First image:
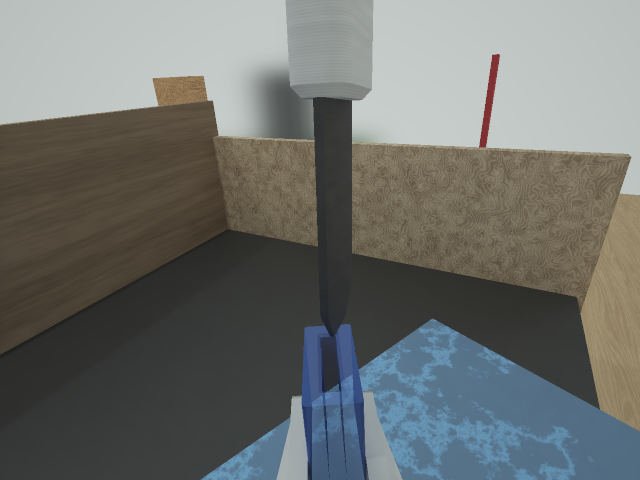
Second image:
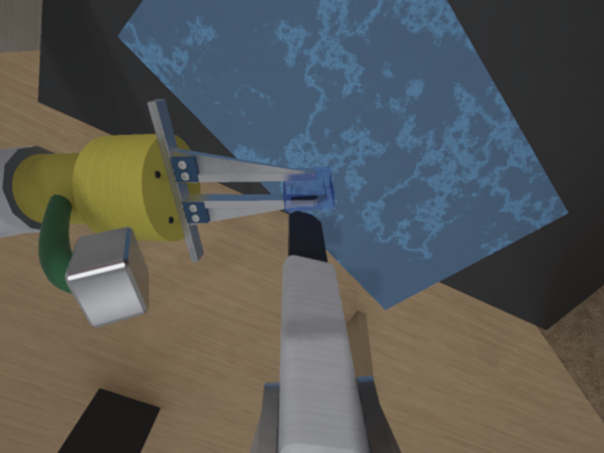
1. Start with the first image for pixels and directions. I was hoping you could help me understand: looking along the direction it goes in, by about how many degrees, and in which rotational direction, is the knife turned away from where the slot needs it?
20.9° clockwise
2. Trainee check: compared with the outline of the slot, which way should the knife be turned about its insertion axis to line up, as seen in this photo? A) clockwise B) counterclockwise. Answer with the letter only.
B
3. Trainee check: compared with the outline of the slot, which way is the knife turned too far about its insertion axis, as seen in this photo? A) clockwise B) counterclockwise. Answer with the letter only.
A
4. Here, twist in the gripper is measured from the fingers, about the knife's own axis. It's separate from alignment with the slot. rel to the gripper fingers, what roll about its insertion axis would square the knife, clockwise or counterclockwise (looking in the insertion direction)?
counterclockwise
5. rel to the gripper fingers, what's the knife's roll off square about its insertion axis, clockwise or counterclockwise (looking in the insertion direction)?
clockwise
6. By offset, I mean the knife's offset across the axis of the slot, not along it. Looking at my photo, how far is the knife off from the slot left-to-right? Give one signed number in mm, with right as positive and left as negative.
+3 mm
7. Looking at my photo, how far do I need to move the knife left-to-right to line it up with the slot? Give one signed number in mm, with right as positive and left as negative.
-3 mm
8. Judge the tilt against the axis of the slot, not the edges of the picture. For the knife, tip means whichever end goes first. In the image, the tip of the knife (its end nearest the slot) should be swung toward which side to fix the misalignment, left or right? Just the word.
right
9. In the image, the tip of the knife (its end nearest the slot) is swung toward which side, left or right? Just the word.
left
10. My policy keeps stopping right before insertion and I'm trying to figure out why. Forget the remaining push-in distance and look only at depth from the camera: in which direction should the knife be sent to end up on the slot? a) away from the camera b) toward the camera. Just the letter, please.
a
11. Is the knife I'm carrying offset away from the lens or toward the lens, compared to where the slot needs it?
It's offset toward the lens.
